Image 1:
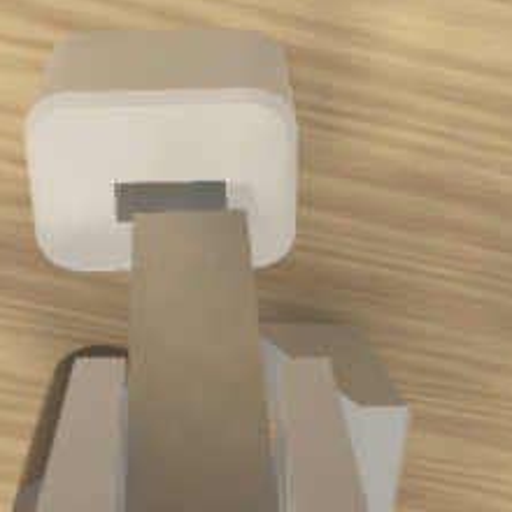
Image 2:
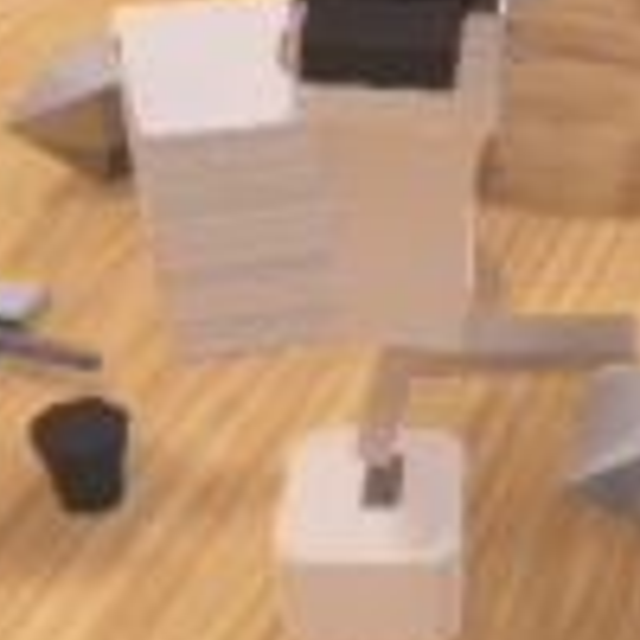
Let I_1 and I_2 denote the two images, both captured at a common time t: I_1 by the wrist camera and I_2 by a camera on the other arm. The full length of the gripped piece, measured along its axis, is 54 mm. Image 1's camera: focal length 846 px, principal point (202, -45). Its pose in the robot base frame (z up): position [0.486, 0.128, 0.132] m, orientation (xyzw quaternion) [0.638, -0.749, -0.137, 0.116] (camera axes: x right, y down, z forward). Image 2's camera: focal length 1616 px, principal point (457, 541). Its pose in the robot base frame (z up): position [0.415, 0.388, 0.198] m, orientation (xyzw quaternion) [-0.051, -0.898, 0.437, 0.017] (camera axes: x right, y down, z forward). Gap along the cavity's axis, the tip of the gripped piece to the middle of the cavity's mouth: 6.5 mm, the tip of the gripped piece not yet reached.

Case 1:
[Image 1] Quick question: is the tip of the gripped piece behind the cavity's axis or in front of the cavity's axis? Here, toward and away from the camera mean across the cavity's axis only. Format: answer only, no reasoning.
In front

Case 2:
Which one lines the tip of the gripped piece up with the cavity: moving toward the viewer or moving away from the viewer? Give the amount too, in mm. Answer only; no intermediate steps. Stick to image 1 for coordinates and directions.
1.8 mm away

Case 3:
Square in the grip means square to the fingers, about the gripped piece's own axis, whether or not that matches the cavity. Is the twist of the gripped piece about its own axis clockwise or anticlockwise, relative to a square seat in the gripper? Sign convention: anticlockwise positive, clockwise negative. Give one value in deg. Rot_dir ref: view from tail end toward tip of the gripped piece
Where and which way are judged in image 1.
0

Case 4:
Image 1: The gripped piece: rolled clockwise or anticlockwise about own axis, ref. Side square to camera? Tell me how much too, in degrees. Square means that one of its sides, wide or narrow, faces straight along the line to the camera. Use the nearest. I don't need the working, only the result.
1° clockwise

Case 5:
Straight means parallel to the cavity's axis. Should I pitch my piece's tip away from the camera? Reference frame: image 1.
Yes.

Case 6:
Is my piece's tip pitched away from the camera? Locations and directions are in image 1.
No.

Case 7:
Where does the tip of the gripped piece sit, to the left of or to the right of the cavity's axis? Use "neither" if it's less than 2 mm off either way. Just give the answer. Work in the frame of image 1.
Right

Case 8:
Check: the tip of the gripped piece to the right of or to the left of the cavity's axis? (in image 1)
Right
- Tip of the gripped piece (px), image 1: (189, 219)
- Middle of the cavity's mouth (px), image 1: (170, 201)
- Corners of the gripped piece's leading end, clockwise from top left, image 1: (139, 211), (239, 208), (238, 227), (140, 231)
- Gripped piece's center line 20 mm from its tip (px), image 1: (194, 351)
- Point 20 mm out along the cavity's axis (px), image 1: (165, 295)
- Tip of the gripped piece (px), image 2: (373, 443)
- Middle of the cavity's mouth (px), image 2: (382, 481)
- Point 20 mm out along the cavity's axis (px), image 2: (377, 390)
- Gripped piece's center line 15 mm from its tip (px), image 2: (392, 374)
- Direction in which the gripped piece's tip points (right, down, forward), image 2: [-0.26, 0.78, 0.57]
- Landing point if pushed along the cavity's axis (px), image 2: (375, 471)
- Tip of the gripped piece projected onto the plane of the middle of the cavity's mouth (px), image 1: (190, 192)

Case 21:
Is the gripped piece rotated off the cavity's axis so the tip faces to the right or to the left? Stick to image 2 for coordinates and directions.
Left

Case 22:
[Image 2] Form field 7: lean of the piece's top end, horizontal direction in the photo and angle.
Right, 16°
